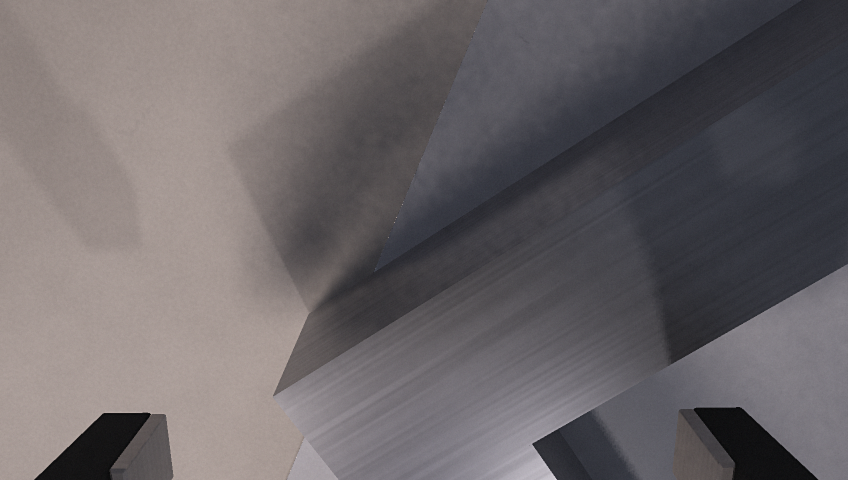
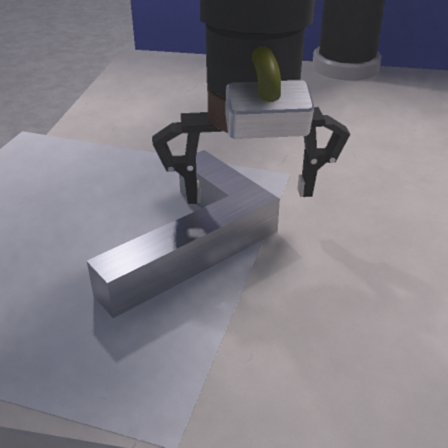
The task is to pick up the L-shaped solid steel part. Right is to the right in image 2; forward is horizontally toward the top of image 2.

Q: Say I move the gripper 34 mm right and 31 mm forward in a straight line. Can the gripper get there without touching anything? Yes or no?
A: No
